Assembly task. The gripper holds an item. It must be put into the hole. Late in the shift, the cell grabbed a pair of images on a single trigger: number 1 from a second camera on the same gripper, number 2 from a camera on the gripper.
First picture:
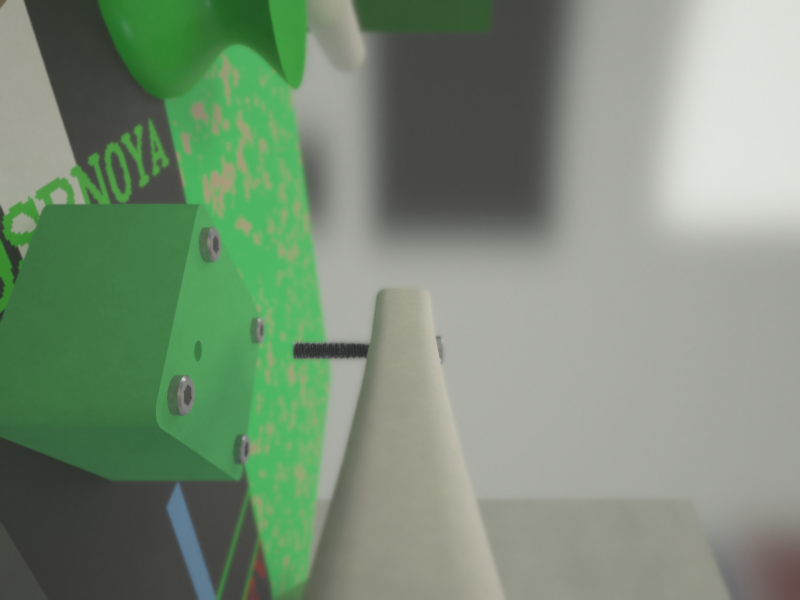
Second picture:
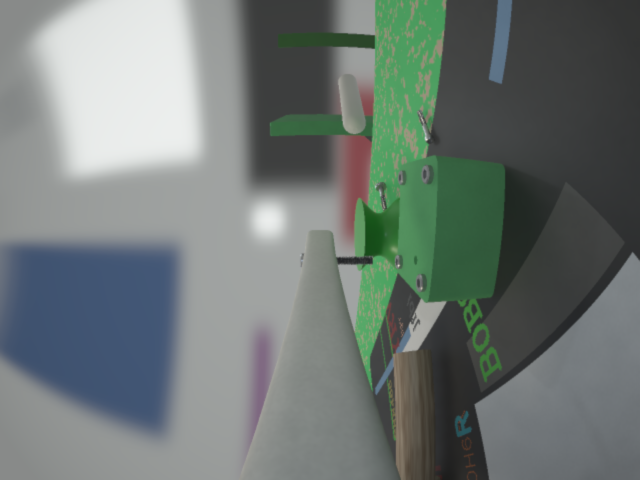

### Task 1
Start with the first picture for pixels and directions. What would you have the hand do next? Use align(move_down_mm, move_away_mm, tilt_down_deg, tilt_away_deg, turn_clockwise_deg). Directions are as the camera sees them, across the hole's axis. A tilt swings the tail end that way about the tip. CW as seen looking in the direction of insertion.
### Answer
align(0.1, -0.1, 0, 0, 0)
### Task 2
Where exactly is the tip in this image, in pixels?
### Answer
(294, 350)
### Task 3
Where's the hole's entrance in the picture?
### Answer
(198, 351)
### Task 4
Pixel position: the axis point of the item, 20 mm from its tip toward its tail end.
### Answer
(419, 350)
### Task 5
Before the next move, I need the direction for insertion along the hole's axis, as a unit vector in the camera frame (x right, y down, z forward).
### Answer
[-1.00, 0.00, 0.00]
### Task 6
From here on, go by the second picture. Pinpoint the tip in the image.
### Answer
(372, 260)
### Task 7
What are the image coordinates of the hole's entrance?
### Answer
(415, 260)
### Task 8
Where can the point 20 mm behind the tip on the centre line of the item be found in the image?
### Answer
(311, 260)
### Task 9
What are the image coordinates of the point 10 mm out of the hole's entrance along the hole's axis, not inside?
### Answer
(387, 260)
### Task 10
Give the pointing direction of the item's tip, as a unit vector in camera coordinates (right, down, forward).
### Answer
[1.00, 0.00, 0.00]
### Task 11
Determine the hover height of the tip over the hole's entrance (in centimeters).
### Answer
1.53 cm
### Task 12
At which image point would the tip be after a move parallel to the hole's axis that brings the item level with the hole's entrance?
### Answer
(415, 259)
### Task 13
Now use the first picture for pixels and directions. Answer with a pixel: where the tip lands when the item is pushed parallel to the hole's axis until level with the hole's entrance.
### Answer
(198, 350)
